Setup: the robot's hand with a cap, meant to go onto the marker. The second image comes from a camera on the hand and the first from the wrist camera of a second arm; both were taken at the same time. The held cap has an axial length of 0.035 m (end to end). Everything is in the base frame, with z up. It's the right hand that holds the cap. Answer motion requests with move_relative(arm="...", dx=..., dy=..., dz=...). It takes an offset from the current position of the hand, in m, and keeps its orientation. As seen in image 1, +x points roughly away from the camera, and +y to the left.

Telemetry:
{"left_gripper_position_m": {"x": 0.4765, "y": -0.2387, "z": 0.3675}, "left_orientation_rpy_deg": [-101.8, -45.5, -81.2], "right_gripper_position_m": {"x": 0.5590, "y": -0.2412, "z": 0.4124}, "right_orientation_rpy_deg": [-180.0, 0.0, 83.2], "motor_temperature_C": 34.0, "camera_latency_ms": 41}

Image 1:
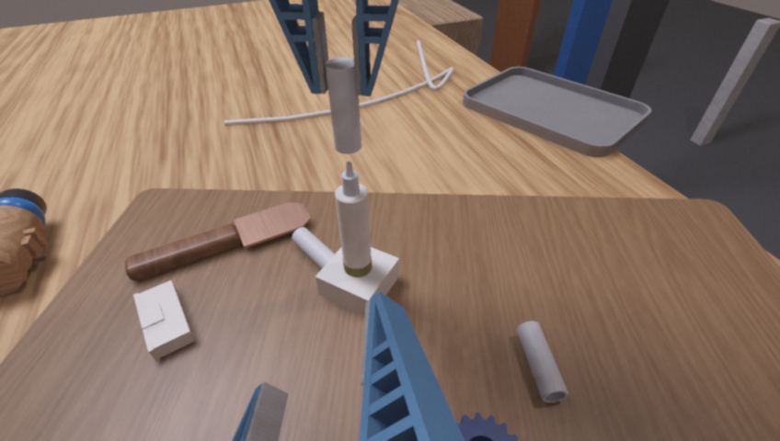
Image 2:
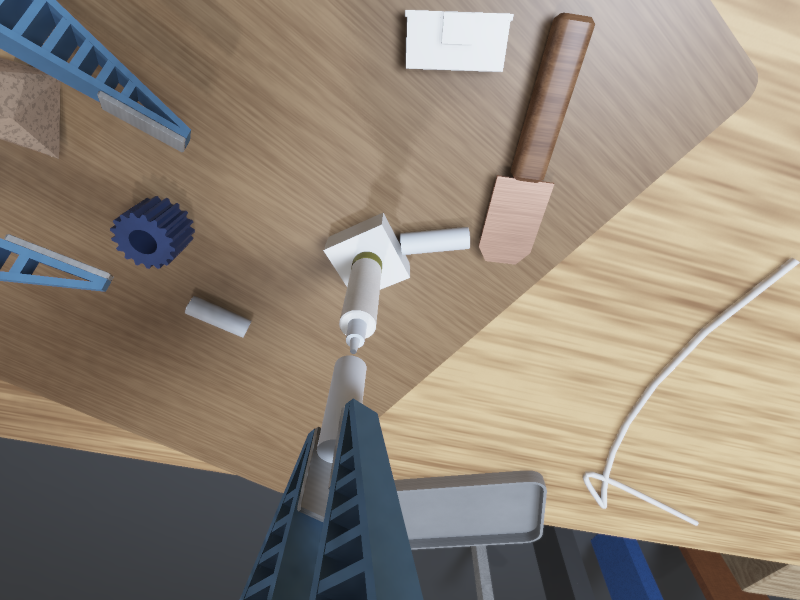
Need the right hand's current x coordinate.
0.5590 m
